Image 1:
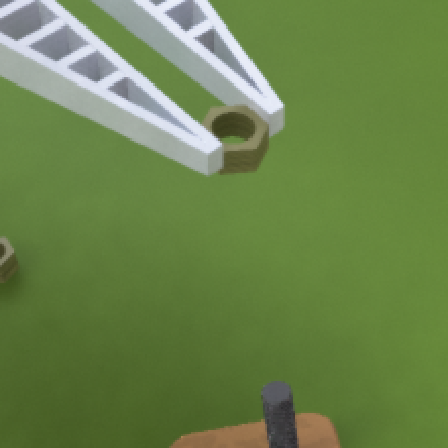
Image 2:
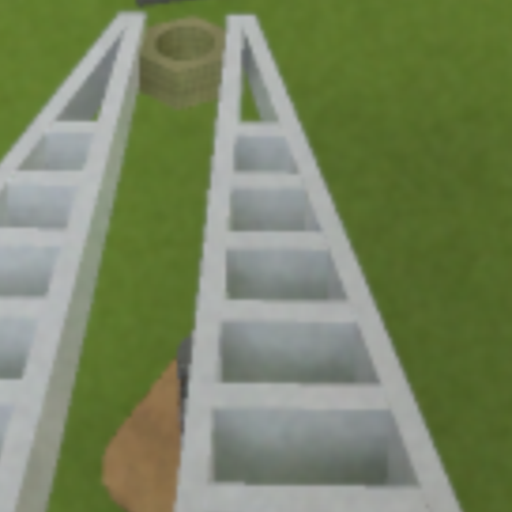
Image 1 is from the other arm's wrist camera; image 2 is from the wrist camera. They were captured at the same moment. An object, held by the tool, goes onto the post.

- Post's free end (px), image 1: (276, 391)
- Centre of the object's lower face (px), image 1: (233, 152)
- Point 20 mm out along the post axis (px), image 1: (265, 313)
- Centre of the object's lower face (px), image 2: (185, 81)
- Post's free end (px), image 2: (197, 352)
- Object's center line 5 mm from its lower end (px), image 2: (185, 43)
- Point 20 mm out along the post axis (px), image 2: (193, 256)
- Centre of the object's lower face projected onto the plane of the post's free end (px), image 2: (196, 370)
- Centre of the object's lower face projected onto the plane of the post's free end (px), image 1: (267, 385)

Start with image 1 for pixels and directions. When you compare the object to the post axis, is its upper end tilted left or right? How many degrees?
Right, 6°

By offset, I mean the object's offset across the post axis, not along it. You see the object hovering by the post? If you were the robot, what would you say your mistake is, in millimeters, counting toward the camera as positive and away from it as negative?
-1.9 mm

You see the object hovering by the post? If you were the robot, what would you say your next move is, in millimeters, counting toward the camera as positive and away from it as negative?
+1.9 mm
